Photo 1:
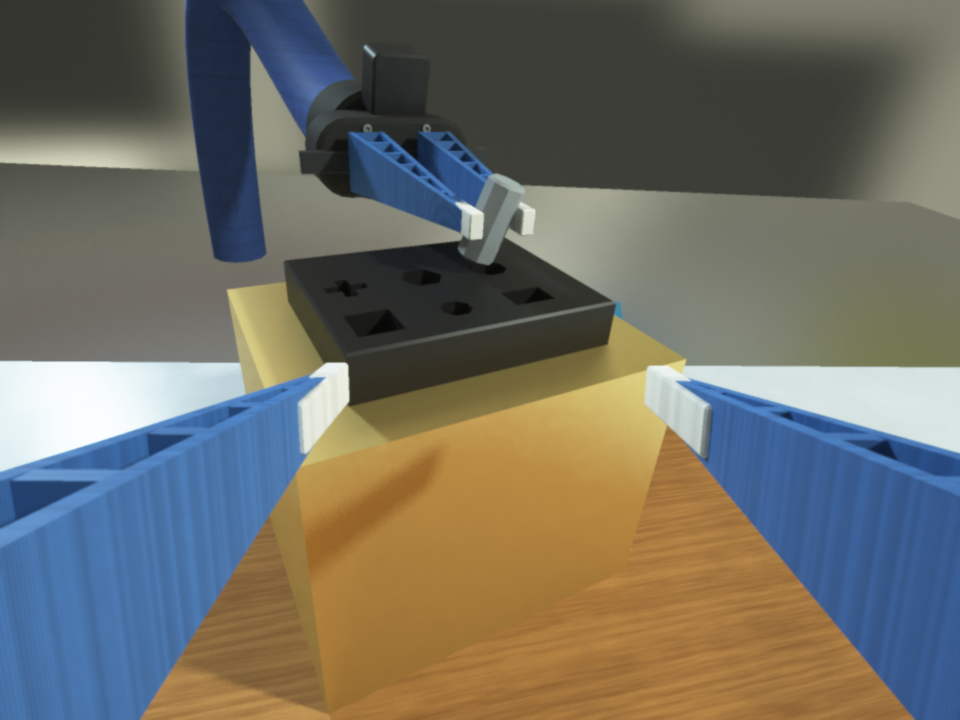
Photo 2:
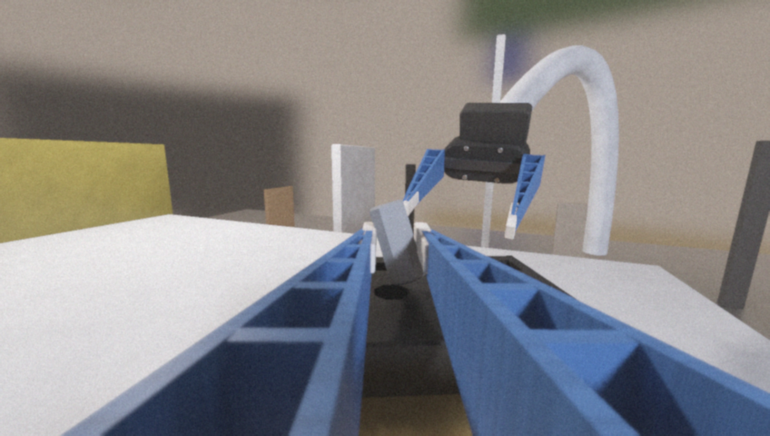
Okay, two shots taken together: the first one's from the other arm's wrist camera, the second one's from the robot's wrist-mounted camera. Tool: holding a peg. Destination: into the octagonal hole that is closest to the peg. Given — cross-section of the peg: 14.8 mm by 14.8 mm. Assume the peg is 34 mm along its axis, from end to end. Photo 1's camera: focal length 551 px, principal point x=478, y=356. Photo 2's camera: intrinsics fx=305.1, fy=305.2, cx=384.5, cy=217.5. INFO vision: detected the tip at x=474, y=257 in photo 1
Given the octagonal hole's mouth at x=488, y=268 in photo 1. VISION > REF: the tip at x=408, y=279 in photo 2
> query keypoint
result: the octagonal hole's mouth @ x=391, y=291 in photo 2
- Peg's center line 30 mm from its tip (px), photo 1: x=504, y=190
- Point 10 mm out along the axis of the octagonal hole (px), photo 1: x=489, y=245
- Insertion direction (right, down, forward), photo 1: [-0.06, 0.86, 0.50]
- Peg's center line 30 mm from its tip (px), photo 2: x=388, y=212
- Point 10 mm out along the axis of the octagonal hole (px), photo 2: x=392, y=269
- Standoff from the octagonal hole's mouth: 6 mm
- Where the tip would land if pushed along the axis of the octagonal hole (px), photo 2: x=407, y=291
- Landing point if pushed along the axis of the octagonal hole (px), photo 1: x=473, y=269
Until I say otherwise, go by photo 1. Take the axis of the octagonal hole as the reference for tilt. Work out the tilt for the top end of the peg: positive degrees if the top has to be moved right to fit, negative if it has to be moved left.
-20°
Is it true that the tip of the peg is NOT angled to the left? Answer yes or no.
no
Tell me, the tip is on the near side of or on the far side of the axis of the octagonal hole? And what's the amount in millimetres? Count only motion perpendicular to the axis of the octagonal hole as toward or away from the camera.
Near side, 3 mm
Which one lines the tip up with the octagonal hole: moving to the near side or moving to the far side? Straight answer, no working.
Far side
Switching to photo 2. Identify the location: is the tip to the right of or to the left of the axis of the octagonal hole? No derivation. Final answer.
Right
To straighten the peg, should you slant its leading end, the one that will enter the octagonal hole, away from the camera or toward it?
away
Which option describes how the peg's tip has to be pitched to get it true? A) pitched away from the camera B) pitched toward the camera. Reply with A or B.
A
